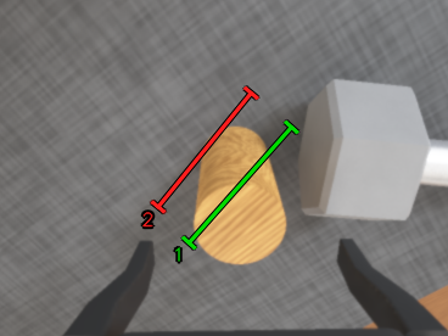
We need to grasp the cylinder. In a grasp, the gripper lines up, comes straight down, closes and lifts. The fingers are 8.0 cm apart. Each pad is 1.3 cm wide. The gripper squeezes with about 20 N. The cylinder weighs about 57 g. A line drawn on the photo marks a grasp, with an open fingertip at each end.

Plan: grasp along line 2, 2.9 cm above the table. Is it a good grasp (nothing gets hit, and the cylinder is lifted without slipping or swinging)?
No.
